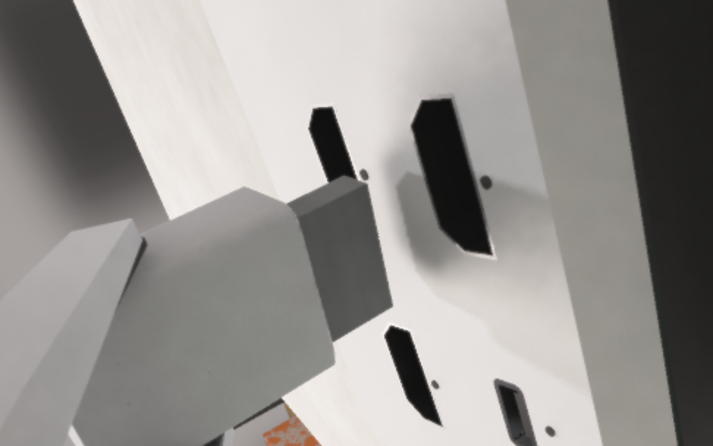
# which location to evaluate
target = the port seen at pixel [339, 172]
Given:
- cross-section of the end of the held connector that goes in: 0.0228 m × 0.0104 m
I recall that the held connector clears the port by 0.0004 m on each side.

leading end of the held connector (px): (363, 239)
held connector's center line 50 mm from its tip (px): (90, 385)
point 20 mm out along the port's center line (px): (246, 220)
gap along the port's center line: 6.7 mm
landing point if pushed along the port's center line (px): (393, 222)
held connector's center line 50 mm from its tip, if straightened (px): (93, 392)

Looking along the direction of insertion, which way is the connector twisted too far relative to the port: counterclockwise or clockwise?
clockwise

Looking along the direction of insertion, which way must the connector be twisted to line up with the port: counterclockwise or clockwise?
counterclockwise

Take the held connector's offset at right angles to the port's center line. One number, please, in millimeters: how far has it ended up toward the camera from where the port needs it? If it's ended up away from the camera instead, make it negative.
+9.1 mm

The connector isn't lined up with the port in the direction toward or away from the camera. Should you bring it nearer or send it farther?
Farther

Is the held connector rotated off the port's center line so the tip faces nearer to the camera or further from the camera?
further

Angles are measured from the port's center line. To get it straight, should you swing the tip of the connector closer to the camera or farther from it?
closer

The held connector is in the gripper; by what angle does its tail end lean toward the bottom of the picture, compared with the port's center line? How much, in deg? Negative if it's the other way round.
-1
